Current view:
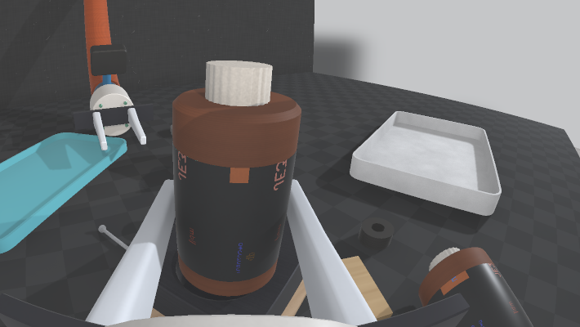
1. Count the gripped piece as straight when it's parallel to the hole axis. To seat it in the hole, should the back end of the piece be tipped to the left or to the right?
left

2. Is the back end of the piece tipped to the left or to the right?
right

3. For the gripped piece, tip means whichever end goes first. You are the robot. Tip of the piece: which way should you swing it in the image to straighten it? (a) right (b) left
a

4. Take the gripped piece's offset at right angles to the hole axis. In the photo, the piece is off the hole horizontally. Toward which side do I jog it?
The left side

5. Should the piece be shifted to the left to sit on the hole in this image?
Yes

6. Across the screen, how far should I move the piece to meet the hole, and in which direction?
2.8 mm to the left

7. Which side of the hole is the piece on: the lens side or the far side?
the lens side
